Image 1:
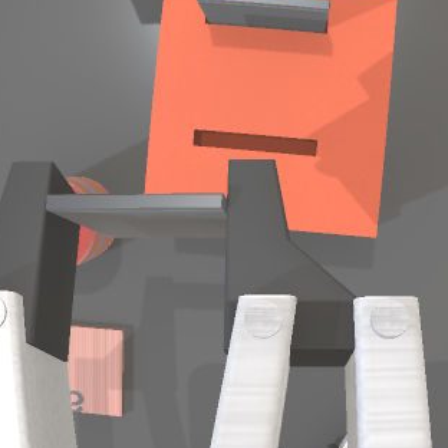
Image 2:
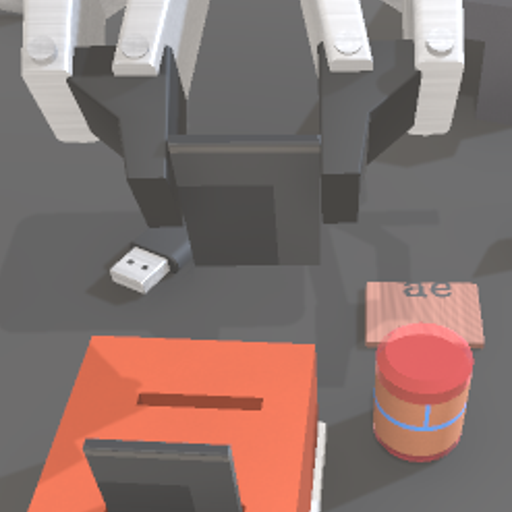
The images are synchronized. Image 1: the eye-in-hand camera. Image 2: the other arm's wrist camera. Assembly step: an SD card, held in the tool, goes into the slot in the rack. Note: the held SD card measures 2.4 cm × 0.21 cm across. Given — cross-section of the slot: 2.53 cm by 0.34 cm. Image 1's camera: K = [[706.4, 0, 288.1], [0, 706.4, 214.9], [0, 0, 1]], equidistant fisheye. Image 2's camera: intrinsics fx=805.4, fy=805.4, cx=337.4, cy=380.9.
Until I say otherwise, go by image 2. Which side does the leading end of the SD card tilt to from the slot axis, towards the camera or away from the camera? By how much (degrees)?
Away, 12.4°

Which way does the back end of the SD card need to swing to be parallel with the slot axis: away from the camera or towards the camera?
Away

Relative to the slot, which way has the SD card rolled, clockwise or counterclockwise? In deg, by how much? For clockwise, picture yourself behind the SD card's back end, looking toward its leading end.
Counterclockwise, 5.2°

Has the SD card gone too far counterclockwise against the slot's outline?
Yes

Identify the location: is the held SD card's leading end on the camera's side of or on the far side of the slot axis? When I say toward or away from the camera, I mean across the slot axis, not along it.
Far side

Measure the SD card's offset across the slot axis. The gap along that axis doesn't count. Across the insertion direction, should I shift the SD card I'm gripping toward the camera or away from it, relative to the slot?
I should shift it toward the camera.
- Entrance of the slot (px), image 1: [254, 142]
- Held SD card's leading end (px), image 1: [175, 231]
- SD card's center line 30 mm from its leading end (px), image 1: [135, 203]
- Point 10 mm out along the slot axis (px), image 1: [252, 140]
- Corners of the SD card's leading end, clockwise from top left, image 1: [109, 225], [244, 225], [244, 237], [109, 237]
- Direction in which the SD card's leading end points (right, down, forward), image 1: [0.02, 0.15, 0.99]
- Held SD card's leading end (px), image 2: [257, 261]
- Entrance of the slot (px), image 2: [199, 401]
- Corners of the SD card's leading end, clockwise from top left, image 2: [195, 258], [319, 257], [319, 265], [195, 266]
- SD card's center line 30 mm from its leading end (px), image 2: [245, 147]
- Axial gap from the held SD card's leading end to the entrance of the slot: 22 mm
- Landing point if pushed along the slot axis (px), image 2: [266, 341]
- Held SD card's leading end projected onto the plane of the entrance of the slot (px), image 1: [192, 221]

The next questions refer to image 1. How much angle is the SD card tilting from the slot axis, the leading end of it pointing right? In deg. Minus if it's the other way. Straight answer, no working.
1.3

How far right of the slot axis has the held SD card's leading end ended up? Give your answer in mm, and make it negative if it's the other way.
-13

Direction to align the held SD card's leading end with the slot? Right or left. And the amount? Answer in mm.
Right, 13 mm
